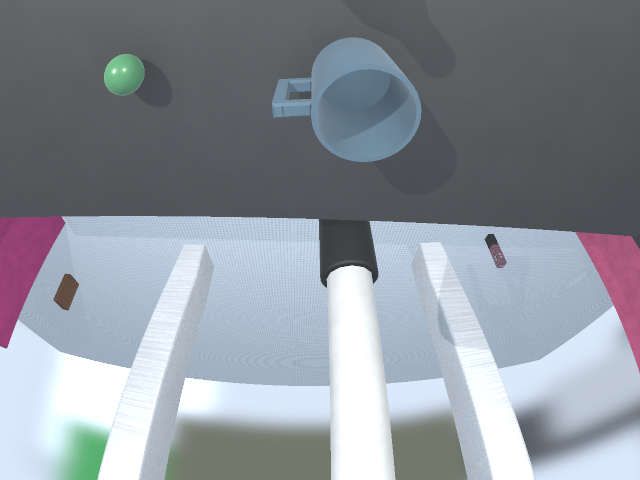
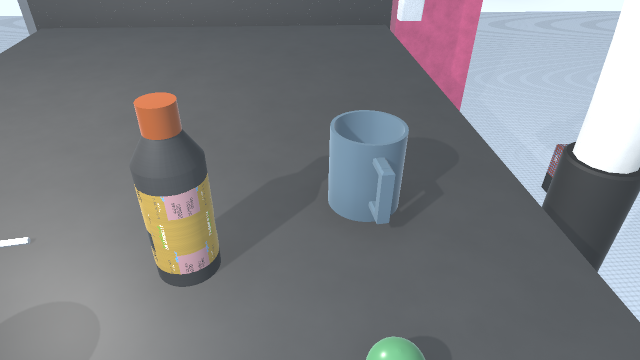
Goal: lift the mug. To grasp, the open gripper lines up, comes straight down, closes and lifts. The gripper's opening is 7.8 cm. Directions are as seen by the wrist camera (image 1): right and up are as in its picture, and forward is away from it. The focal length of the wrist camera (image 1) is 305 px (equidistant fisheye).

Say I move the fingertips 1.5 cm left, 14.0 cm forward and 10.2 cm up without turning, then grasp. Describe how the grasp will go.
A finger hits the mug on the way in.

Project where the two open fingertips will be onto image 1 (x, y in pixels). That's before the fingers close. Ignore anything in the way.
(255, 130) and (344, 129)

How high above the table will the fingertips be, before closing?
3.8 cm
